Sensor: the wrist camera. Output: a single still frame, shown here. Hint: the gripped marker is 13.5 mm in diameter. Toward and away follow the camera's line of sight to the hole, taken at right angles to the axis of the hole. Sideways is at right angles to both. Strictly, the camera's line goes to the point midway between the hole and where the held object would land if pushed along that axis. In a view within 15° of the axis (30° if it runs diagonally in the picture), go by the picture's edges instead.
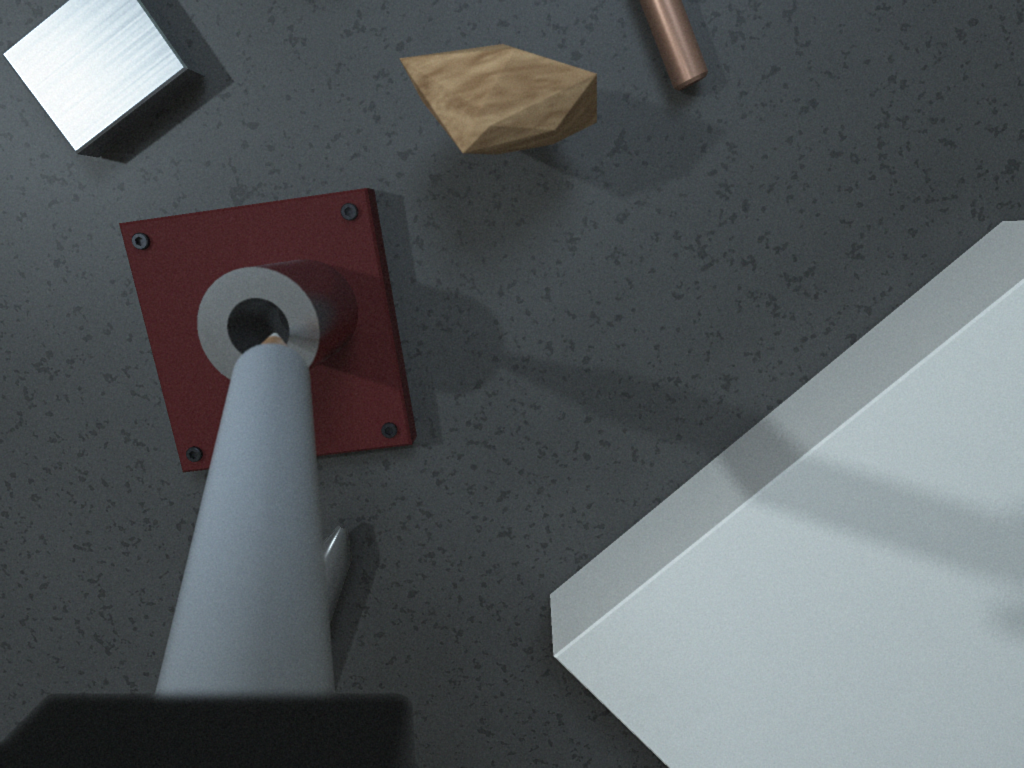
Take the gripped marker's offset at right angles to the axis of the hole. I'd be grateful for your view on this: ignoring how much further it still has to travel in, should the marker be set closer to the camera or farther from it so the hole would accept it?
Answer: farther
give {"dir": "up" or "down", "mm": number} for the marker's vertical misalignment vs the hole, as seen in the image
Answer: {"dir": "down", "mm": 3}
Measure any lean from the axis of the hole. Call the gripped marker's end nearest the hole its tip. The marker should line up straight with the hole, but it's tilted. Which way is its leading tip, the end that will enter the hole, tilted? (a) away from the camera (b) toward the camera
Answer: a
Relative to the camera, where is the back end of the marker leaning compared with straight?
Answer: Toward the camera
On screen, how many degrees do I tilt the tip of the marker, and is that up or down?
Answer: 13°, down
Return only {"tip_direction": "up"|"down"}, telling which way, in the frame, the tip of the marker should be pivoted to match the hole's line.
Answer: {"tip_direction": "down"}
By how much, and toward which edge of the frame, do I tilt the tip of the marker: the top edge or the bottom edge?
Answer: 13° toward the bottom edge
